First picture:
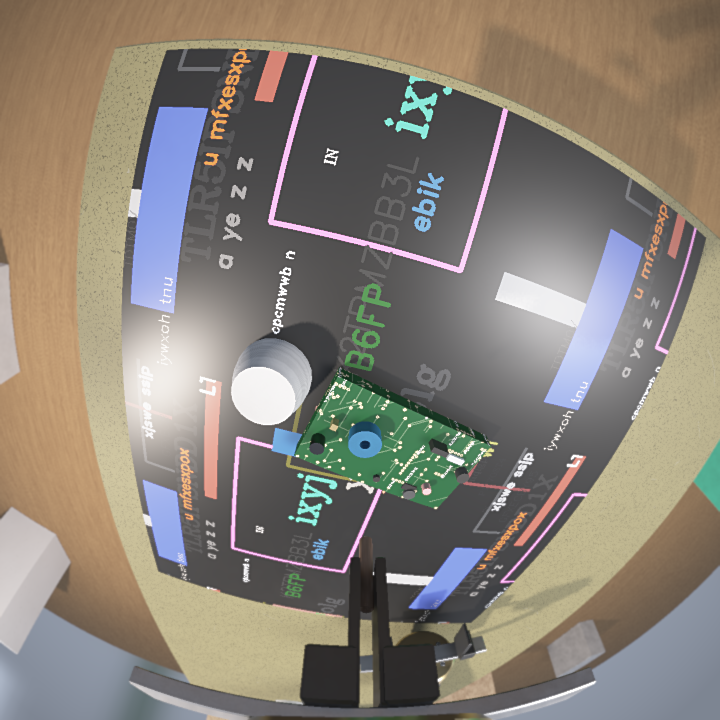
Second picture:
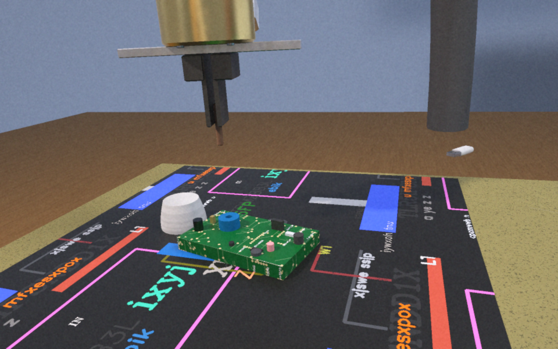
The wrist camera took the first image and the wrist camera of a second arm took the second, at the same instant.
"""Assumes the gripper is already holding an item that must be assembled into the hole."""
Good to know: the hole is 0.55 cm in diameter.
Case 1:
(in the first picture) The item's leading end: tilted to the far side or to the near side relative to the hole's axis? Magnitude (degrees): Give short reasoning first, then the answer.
If it were straight, the item would be seen about 52° from end-on
It's seen about 52° from end-on
Its tail end leans 52 - 52 = 0°
=> 0°
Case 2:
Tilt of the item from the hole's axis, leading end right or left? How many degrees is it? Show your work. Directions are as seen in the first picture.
Leading end at (365, 538)
30 mm back along its center line: (366, 608)
If it were straight, that would be at (365, 608)
The difference has a component of 0.5 px right
At about 3.19 px/mm, that's 0.5 / 3.19 = 0.2 mm
Its tail end leans asin(0.2 / 30) = 0° that way
=> 0°
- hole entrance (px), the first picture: (365, 444)
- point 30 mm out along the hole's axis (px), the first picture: (365, 486)
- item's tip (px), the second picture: (220, 145)
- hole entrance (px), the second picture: (228, 216)
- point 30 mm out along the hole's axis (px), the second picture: (224, 181)
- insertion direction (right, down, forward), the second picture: [0.05, 0.94, 0.33]
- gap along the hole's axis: 59.0 mm
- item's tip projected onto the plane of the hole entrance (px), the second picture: (228, 216)
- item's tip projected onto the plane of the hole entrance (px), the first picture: (364, 445)
